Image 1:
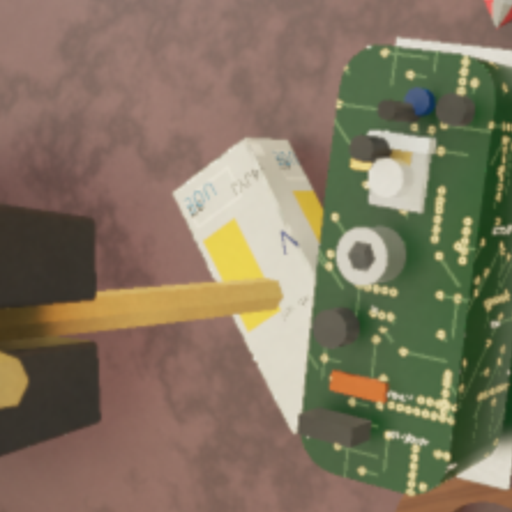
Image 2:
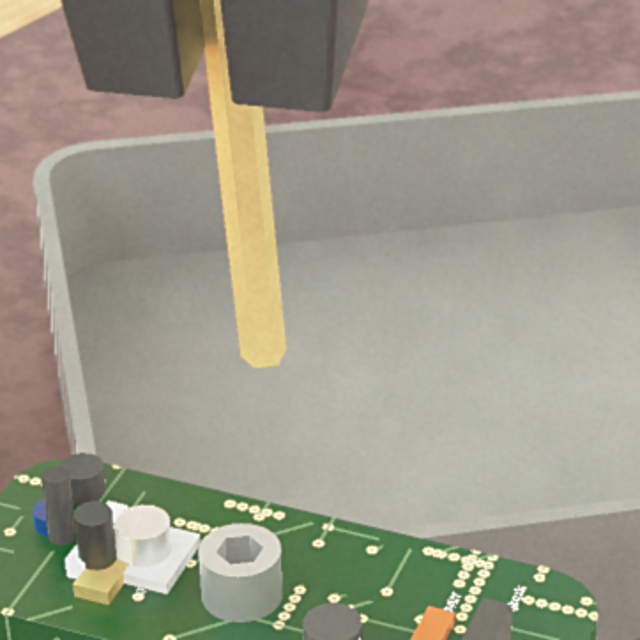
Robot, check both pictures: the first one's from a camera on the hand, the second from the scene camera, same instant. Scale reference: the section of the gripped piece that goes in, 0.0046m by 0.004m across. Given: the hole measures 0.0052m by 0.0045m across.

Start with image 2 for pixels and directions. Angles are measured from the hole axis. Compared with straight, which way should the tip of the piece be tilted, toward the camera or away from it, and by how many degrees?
Toward the camera, 8°
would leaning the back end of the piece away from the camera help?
yes
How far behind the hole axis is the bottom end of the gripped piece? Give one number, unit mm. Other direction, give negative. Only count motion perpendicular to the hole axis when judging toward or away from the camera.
-0.5
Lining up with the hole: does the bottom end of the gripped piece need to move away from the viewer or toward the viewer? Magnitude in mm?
Away, 0.5 mm
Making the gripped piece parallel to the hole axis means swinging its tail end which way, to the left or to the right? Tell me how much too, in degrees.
Right, 3°
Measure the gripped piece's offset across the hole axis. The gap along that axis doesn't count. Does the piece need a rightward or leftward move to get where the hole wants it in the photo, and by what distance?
Leftward, 3.4 mm
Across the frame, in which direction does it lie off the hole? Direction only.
right
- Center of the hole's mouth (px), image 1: (361,256)
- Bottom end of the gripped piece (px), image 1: (272,293)
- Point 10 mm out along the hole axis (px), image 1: (328,260)
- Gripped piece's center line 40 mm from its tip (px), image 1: (36,317)
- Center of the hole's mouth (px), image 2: (239,549)
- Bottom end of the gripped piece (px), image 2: (263,355)
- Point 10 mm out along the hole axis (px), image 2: (236,477)
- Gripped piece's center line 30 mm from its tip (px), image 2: (238,118)
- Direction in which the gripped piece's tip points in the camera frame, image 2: [0.00, 0.69, 0.72]
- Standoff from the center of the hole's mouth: 26.1 mm
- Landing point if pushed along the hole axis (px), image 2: (271,551)
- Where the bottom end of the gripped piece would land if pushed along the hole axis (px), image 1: (364,278)
